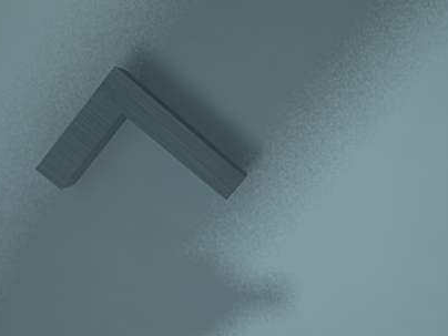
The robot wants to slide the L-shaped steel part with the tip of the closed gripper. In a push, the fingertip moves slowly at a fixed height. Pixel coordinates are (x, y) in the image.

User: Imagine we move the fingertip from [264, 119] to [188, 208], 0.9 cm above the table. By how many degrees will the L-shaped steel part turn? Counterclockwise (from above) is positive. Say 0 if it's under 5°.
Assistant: -36
